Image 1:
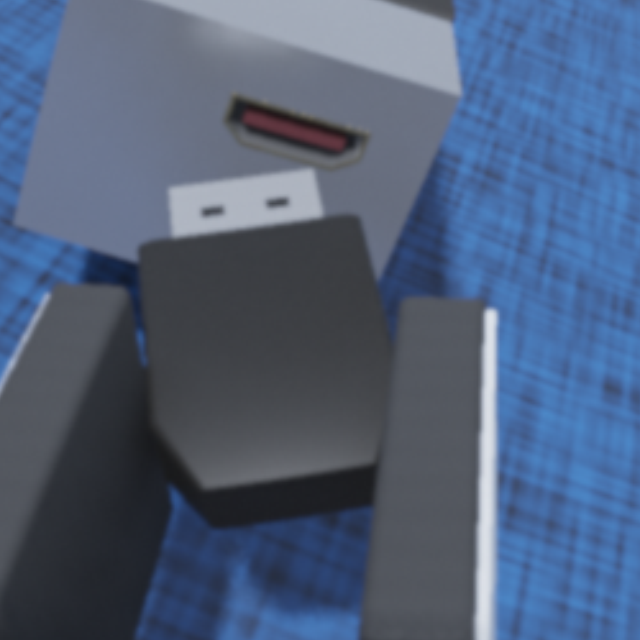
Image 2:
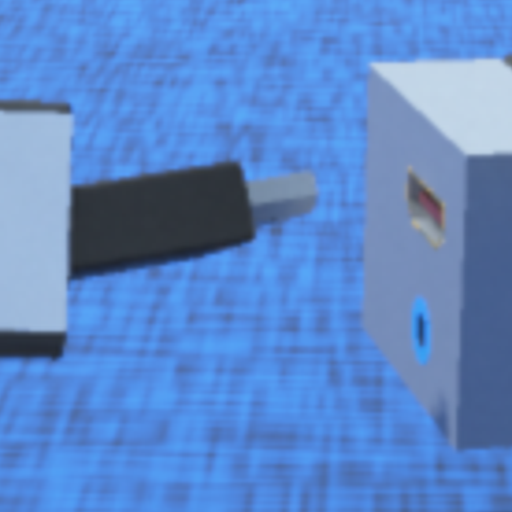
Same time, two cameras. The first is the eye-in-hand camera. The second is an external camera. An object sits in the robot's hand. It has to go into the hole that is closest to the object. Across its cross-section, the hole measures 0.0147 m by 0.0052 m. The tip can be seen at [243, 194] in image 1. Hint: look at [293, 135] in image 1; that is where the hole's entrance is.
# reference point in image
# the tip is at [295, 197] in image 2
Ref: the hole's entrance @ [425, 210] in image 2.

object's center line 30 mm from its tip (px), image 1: [283, 442]
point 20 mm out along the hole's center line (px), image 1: [285, 252]
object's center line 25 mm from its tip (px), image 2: [82, 232]
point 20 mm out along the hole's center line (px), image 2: [249, 218]
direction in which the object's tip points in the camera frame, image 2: [0.89, -0.16, 0.44]
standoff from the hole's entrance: 0.0139 m
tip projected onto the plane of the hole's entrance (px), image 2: [414, 192]
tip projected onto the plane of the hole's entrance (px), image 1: [253, 117]
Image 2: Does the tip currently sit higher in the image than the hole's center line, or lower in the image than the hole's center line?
higher
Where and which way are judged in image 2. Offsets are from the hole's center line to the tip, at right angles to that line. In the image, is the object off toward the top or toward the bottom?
Top
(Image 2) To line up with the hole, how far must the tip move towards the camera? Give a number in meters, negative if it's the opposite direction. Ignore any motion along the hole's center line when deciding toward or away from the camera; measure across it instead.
0.0044
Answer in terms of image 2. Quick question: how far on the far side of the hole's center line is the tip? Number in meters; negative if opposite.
0.0044
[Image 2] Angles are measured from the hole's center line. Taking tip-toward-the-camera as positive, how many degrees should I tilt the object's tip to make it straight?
10 degrees
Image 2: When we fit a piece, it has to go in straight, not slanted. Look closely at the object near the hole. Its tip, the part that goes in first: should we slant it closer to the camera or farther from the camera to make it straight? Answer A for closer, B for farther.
A
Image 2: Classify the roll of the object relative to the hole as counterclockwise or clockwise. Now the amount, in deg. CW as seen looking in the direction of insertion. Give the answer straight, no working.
counterclockwise, 22 deg
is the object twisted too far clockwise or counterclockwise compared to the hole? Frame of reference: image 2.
counterclockwise
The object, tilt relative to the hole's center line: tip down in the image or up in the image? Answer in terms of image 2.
up
